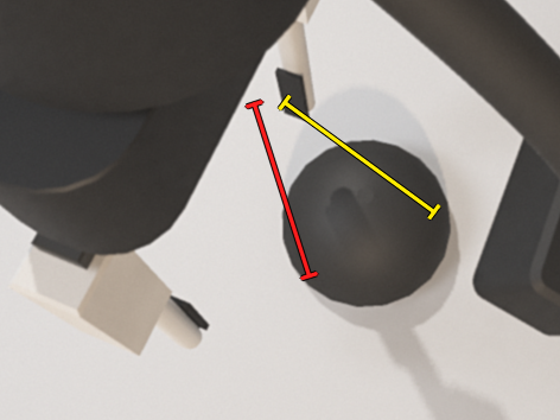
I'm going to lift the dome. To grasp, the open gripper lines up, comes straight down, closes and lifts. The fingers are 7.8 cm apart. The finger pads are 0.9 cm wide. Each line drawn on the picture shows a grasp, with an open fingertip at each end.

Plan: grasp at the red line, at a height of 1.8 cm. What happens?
A finger catches its edge, and pushes it aside.
